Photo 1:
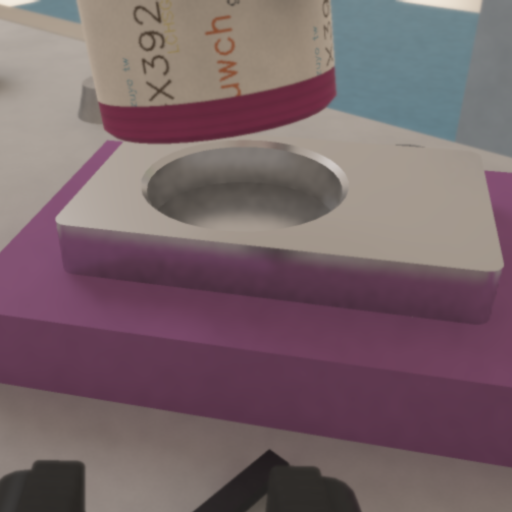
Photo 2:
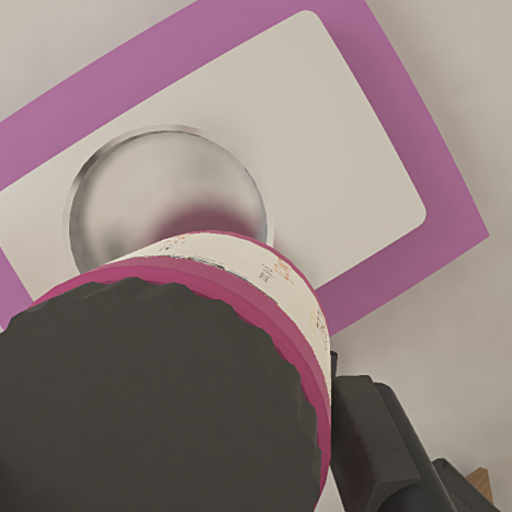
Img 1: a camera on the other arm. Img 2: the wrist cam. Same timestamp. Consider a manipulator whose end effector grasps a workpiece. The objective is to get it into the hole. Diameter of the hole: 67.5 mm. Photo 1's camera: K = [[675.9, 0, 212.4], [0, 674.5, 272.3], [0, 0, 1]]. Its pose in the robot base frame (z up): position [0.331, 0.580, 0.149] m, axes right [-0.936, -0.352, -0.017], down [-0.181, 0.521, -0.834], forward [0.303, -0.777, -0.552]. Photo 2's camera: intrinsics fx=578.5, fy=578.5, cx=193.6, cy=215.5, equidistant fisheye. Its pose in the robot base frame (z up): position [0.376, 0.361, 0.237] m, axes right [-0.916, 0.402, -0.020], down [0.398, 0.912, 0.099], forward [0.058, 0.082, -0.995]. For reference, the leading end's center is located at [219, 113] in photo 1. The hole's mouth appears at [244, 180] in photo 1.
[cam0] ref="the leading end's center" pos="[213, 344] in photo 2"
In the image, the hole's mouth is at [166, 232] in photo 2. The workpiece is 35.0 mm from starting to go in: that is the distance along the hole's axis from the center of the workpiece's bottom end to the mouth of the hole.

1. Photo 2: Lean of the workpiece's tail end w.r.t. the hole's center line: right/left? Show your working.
Leading end at [213, 344]
50 mm back along its center line: [166, 414]
If it were straight, that would be at [216, 423]
The difference has a component of 50.5 px left
At about 5.04 px/mm, that's 50.5 / 5.04 = 10.0 mm
Its tail end leans asin(10.0 / 50) = 12° that way, so its leading end points right
Final answer: Left

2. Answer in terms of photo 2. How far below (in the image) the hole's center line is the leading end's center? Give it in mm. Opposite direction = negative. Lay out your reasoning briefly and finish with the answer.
Leading end at [213, 344], hole at [166, 232]
Gap along the axis ≈ 35.0 mm
Pushed straight in, it lands at [212, 312]
Its miss has a component of 80.1 px down in the image
Scale that way ≈ 2.93 px/mm
Offset = 80.1 / 2.93 = 27.3 mm
Final answer: 27.3

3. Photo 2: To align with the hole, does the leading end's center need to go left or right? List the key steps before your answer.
Leading end at [213, 344], hole at [166, 232]
Gap along the axis ≈ 35.0 mm
Pushed straight in, it lands at [212, 312]
Its miss has a component of 45.3 px right
Scale that way ≈ 2.99 px/mm
Offset = 45.3 / 2.99 = 15.2 mm
Final answer: Left

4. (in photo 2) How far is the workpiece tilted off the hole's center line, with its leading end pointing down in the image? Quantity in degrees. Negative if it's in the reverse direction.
1
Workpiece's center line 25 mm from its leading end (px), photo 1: [206, 20]
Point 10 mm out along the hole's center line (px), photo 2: [164, 236]
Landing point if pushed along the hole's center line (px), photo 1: [221, 223]

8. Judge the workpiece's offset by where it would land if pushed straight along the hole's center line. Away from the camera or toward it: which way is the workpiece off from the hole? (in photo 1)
toward

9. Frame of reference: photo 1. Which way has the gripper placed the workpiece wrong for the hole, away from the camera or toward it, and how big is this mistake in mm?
Toward the camera, 30.4 mm.

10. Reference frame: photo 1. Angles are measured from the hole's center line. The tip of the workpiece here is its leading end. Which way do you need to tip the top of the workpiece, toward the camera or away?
toward

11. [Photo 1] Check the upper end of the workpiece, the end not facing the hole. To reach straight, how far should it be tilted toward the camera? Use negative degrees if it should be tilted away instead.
9°
